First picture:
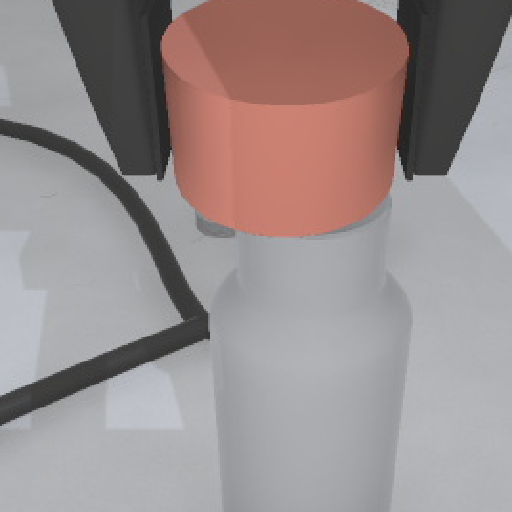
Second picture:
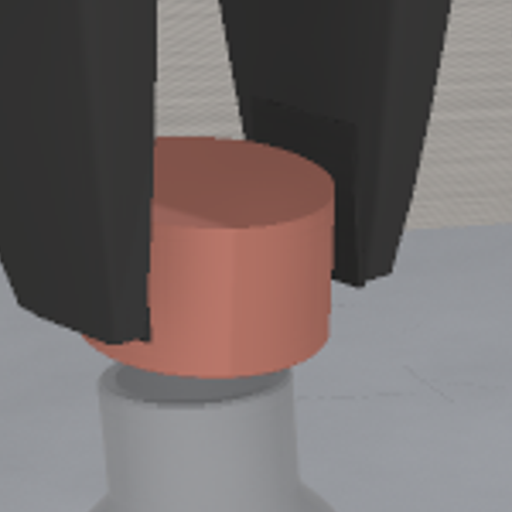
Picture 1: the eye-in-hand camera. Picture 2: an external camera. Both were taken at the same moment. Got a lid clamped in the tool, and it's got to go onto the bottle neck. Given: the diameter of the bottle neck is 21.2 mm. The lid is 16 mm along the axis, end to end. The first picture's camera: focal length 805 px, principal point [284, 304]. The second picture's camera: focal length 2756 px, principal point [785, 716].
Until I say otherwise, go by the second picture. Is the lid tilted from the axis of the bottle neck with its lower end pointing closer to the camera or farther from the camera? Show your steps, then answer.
If it were straight, the lid would be seen about 73° from end-on
It's seen about 66° from end-on
Its top leans 73 - 66 = 7° closer to the camera, so its lower end points farther from the camera
Answer: farther
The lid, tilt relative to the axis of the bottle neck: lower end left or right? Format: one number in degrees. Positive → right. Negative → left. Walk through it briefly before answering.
Lower end at [204, 327]
10 mm back along its center line: [205, 239]
If it were straight, that would be at [196, 235]
The difference has a component of 8.3 px right
At about 9.75 px/mm, that's 8.3 / 9.75 = 0.9 mm
Its top leans asin(0.9 / 10) = 5° that way, so its lower end points left
Answer: -5
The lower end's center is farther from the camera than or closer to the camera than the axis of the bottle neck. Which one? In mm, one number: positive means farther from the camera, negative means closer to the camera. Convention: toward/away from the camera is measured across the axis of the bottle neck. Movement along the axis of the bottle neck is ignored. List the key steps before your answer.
The second picture: lower end at [204, 327], bottle neck at [195, 374]
The first picture: lower end at [283, 168], bottle neck at [313, 195]
Let g be the gap along the axis, d the offset away from the second picture's camera, and s the offset to the right in the second picture
s ≈ 1.4 mm
In the second picture it looks 4.8 mm out along the axis: 0.95 g + 0.32 d = 4.8
In the first picture it looks -3.6 mm across the axis (right is positive): 0.53 d + 0.85 s = -3.6
Solving: g = 8.1 mm, d = -9.0 mm
Answer: -9.0
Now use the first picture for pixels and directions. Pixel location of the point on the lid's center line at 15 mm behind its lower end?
[285, 53]
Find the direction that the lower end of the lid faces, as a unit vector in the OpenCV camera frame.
[-0.01, 0.71, 0.70]
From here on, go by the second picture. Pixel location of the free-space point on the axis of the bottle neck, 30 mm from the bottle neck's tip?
[172, 103]
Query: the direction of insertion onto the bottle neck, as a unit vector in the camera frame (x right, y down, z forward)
[-0.01, 0.90, 0.43]
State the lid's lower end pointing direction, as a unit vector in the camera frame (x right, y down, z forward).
[-0.12, 0.85, 0.51]
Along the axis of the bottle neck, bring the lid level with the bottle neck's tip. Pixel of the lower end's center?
[210, 400]
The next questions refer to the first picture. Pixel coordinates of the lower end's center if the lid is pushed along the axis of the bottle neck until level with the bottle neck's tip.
[283, 226]
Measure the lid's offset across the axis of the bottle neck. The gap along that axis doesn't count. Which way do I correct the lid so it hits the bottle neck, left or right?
right
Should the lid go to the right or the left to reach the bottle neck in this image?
The right
